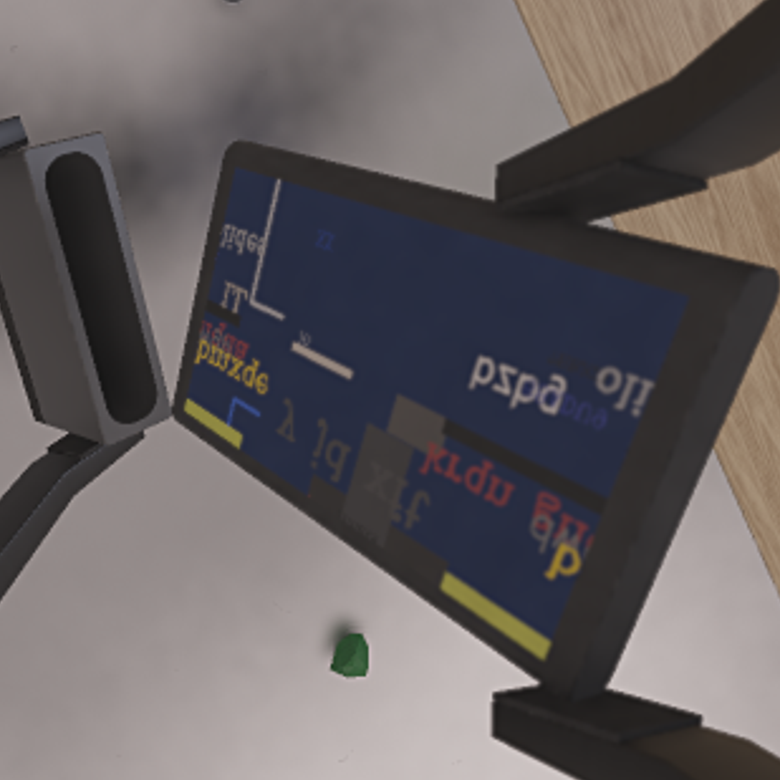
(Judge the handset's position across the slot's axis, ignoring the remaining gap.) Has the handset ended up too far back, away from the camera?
Yes
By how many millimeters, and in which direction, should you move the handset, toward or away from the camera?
5.6 mm toward the camera
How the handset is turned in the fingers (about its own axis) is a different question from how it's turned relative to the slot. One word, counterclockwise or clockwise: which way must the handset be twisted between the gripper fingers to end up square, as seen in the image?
clockwise
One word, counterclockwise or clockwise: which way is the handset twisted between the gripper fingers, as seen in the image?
counterclockwise
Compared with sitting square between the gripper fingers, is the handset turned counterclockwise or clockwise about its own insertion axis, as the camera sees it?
Counterclockwise
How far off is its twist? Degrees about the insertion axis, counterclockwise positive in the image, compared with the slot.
-20.6
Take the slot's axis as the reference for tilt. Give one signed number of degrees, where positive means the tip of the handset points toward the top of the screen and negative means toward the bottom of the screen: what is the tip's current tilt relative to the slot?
13.3
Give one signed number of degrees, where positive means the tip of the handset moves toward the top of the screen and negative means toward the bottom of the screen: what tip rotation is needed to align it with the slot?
-13.3
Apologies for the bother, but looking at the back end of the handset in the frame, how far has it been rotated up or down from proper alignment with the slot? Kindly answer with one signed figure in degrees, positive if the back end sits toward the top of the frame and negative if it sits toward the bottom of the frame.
-13.3°
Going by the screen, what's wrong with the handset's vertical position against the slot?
It's high
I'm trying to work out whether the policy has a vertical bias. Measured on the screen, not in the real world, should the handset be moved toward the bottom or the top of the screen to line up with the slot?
Bottom
